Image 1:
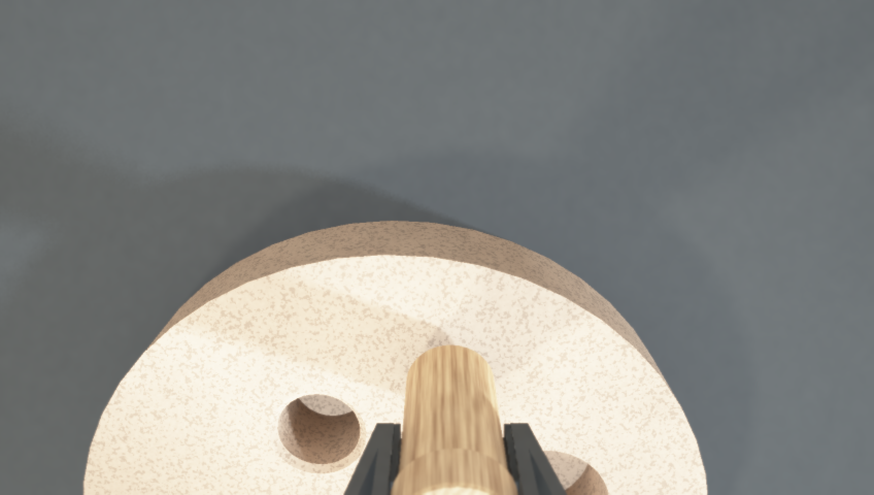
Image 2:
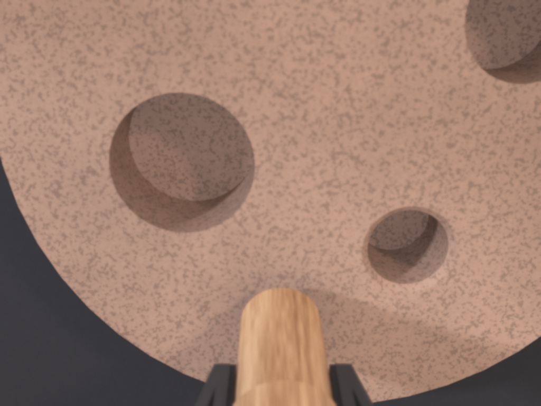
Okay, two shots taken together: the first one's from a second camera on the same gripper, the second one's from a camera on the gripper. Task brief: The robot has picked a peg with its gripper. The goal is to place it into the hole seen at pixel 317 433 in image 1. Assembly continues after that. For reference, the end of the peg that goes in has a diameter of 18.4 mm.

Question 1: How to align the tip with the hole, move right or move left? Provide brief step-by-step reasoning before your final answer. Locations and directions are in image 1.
Tip at (450, 384), hole at (317, 433)
Gap along the axis ≈ 5.2 mm
Pushed straight in, it lands at (449, 371)
Its miss has a component of 122.7 px right
Scale that way ≈ 4.57 px/mm
Offset = 122.7 / 4.57 = 26.8 mm
Answer: left
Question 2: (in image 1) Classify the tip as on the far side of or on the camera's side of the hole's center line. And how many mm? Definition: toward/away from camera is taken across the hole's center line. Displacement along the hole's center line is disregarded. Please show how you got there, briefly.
Image 1: tip at (450, 384), hole at (317, 433)
Image 2: tip at (280, 323), hole at (409, 250)
Let g be the gap along the axis, d the offset away from image 1's camera, and s the offset to the right in image 1
s ≈ 26.8 mm
In image 1 it looks -15.7 mm out along the axis: 0.59 g + 0.8 d - 0.11 s = -15.7
In image 2 it looks 2.7 mm out along the axis: 0.46 g - 0.72 d - 0.52 s = 2.7
Solving: g = 5.2 mm, d = -19.8 mm
Answer: camera's side, 19.8 mm
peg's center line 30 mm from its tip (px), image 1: (453, 479)
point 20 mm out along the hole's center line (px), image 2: (430, 292)
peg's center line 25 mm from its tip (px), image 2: (283, 391)
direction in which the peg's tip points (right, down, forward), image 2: [0.00, -0.35, 0.94]
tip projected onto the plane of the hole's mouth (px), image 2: (280, 311)
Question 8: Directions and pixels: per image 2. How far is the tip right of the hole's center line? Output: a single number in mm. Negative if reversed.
-32.3
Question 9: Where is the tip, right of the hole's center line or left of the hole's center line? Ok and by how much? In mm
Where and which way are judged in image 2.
left, 32.3 mm
